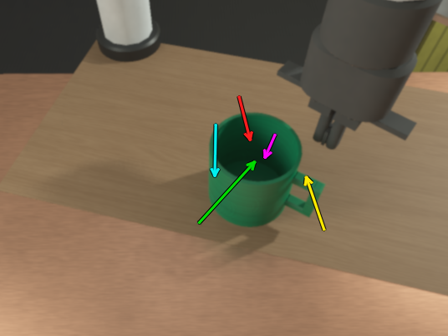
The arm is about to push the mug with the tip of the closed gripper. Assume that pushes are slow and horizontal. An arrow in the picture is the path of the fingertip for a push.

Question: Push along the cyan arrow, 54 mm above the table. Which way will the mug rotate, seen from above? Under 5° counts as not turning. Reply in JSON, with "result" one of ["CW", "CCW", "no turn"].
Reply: {"result": "CCW"}
